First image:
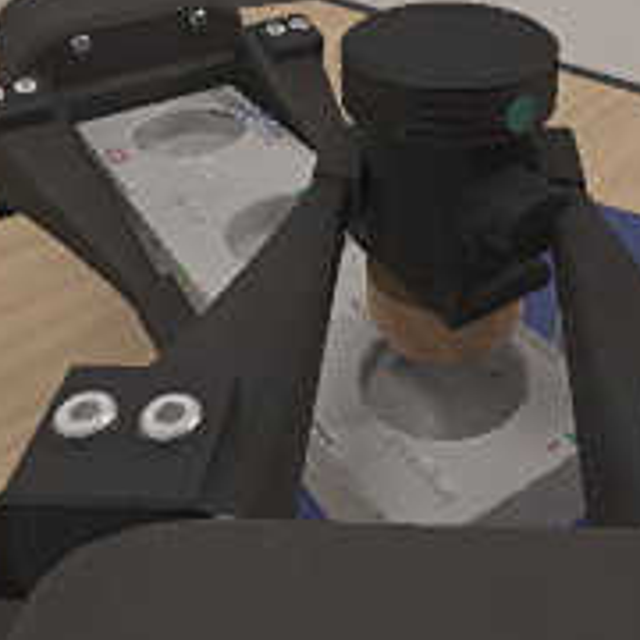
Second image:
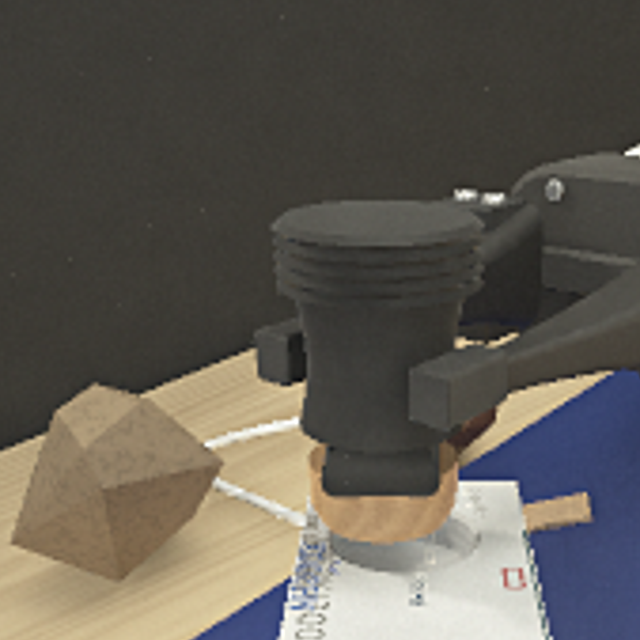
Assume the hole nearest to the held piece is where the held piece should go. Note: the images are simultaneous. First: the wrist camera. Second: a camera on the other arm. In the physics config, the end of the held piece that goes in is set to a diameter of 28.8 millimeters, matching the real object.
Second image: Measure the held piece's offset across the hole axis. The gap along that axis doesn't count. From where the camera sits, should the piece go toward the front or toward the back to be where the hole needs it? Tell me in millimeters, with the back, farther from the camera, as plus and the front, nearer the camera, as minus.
+5 mm

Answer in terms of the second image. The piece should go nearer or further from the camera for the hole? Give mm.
Further, 5 mm.

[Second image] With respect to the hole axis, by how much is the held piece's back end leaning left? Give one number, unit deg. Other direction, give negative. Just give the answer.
0.0
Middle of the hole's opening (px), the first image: (444, 373)
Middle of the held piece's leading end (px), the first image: (444, 316)
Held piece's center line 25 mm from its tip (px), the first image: (446, 200)
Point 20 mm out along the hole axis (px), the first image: (446, 281)
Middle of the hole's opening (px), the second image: (403, 535)
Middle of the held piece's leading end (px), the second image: (384, 513)
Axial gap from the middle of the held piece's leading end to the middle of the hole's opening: 8 mm
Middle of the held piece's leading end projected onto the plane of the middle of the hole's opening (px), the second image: (385, 547)
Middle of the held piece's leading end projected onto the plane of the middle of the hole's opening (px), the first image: (443, 349)
